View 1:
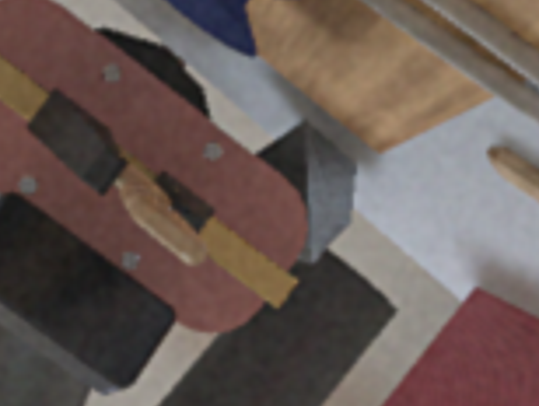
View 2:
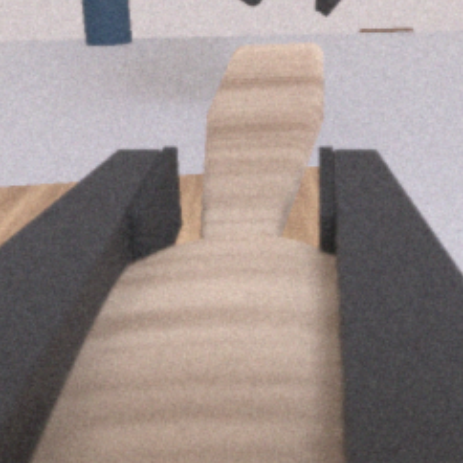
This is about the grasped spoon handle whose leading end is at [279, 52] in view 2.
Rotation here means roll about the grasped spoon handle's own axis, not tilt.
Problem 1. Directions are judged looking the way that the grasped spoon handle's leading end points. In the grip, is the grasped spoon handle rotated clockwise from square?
No
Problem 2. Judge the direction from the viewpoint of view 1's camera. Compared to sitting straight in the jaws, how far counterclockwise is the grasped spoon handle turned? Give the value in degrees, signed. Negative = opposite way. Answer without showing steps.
-3
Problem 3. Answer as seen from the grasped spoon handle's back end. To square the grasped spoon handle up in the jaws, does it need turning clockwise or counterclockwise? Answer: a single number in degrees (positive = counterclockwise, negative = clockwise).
-3
